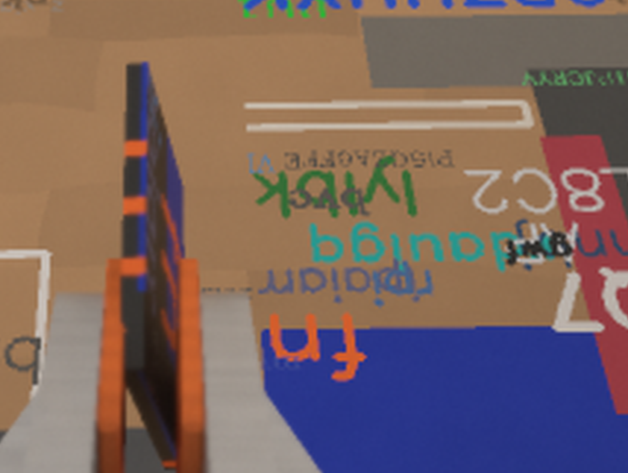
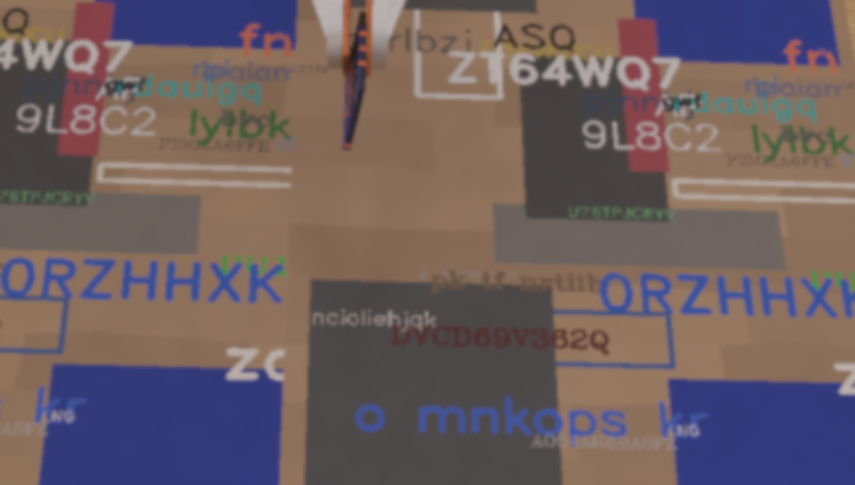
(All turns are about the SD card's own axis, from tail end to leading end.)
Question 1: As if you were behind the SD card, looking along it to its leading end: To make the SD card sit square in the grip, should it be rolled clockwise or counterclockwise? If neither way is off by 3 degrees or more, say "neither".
Clockwise

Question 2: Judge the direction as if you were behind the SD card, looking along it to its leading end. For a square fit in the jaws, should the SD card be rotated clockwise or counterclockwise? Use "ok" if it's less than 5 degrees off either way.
Clockwise

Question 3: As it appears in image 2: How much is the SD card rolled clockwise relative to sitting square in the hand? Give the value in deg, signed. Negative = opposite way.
+10
